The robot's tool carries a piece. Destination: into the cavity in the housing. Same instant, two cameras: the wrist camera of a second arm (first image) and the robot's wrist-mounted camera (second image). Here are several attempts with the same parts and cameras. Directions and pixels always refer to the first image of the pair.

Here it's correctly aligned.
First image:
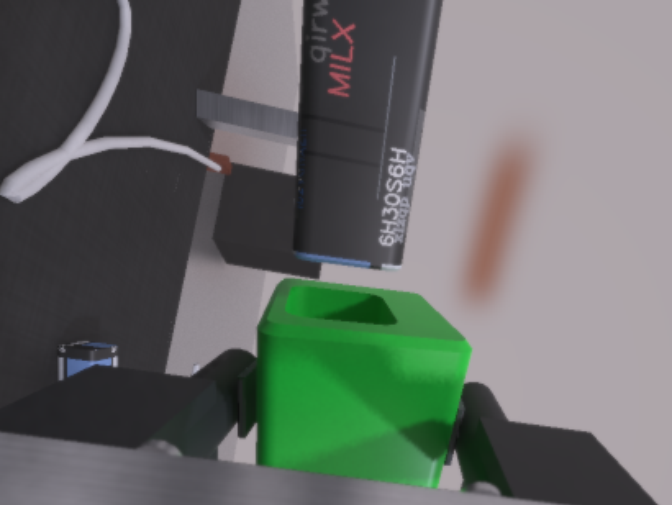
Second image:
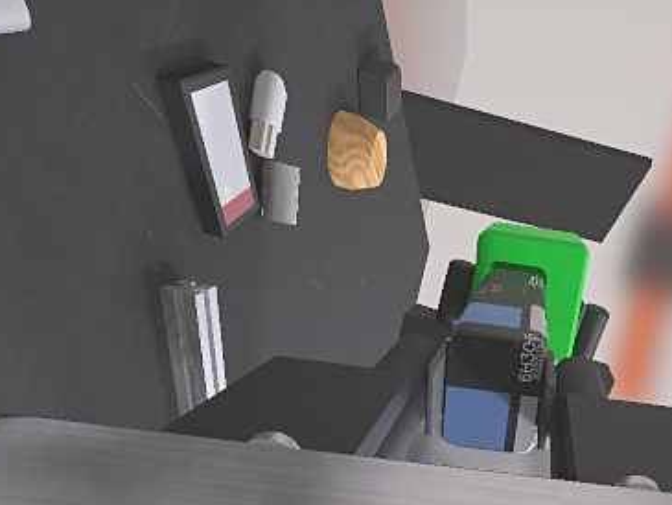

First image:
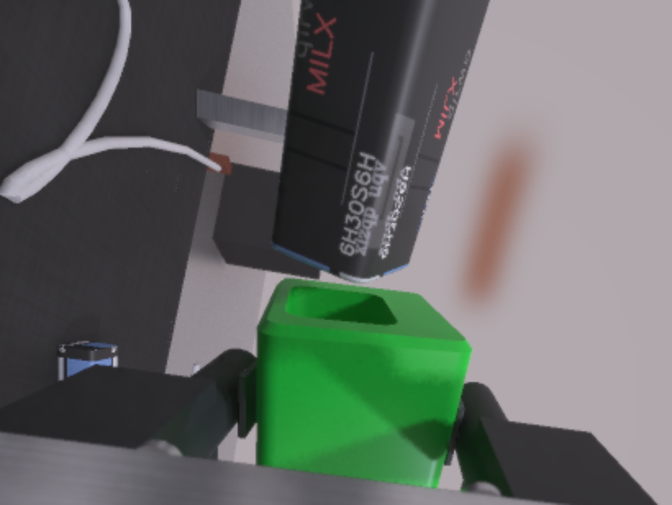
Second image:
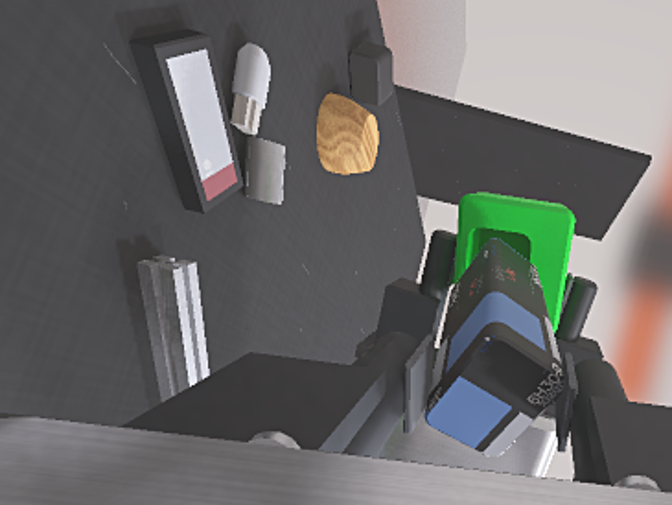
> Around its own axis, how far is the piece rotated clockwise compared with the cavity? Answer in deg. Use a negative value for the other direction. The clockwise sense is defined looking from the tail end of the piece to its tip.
31

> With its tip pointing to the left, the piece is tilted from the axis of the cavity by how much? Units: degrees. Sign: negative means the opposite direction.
7

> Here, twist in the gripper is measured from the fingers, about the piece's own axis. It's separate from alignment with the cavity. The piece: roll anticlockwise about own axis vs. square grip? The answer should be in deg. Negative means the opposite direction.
-31

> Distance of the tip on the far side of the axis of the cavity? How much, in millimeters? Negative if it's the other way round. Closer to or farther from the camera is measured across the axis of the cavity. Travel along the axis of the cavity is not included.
-2

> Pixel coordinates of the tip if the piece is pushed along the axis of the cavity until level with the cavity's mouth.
(341, 305)

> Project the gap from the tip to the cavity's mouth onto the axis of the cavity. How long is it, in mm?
10 mm

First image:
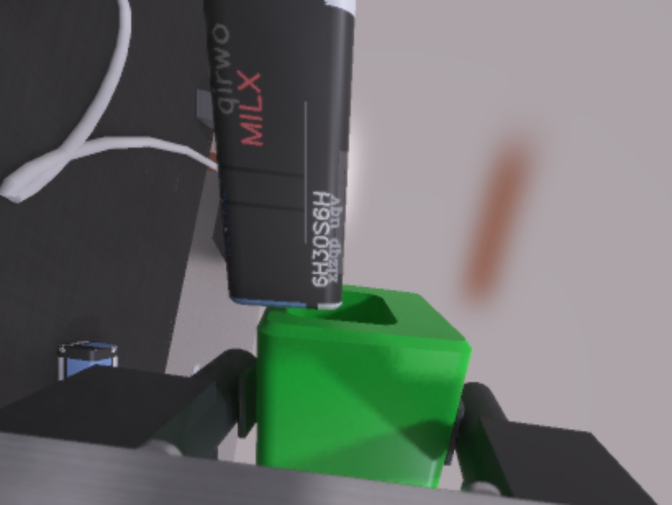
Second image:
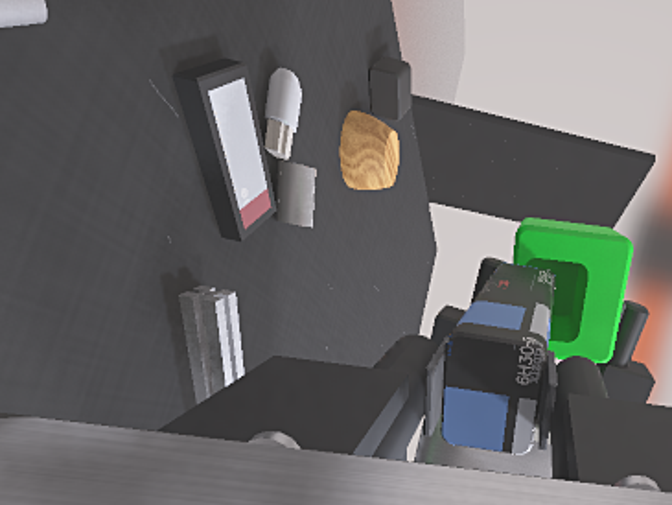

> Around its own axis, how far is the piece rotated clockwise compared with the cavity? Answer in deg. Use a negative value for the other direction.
1

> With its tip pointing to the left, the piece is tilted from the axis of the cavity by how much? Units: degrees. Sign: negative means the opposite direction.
-3

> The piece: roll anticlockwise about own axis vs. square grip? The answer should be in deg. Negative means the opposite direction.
0

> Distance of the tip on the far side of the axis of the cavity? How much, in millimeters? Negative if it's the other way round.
-2

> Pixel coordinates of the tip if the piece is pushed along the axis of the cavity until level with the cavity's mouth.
(290, 299)

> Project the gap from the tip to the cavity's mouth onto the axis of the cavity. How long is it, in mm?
2 mm

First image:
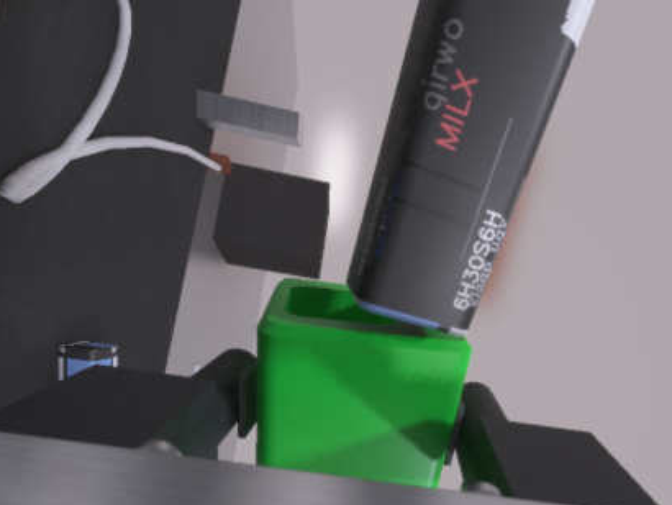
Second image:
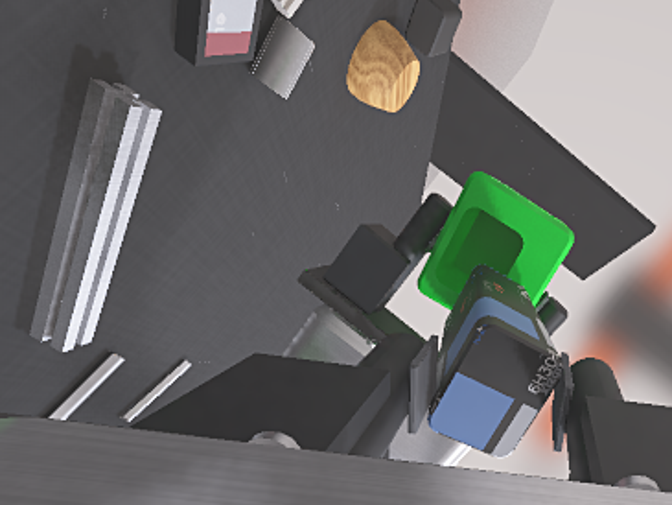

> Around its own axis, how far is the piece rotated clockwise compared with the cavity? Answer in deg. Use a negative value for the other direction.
0

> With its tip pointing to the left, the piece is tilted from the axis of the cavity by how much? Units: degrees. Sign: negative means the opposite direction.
9

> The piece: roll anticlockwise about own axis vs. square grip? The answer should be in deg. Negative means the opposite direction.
-23

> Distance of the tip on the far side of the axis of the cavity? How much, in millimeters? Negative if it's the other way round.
-11

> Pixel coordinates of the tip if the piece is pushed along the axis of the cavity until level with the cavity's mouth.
(397, 325)

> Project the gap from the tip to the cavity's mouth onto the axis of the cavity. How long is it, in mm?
3 mm

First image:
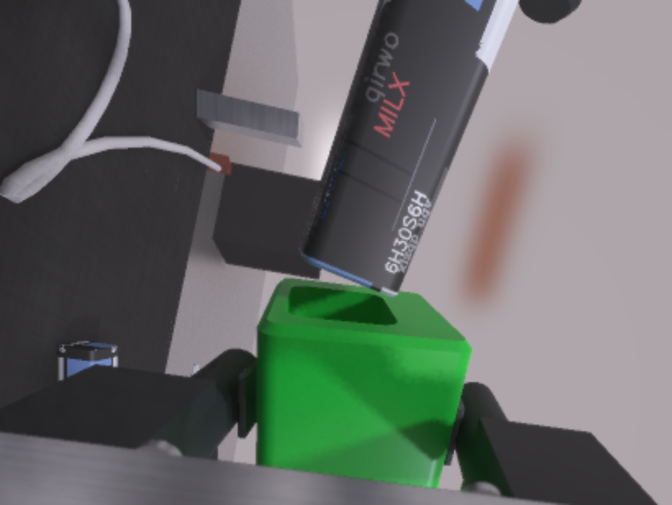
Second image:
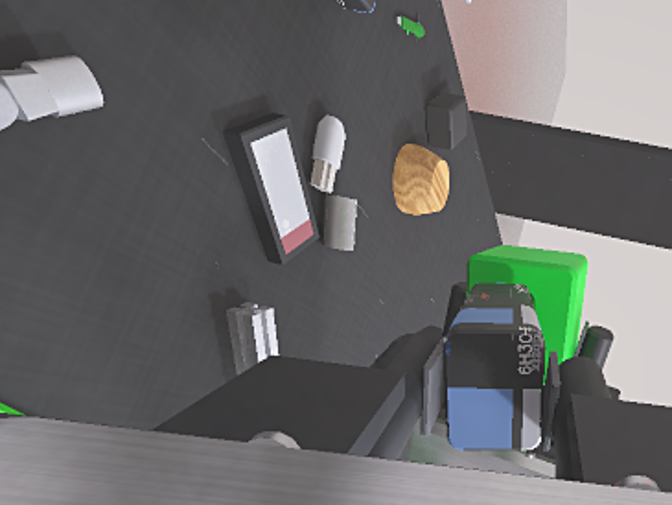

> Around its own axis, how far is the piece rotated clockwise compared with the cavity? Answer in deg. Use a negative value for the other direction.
-4

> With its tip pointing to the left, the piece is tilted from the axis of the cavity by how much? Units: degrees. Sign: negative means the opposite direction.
15

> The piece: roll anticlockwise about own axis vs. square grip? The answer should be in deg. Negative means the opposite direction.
6

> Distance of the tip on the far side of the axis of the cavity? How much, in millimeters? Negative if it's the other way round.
3

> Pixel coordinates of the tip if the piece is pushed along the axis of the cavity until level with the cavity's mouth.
(340, 299)

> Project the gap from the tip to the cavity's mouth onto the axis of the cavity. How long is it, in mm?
6 mm
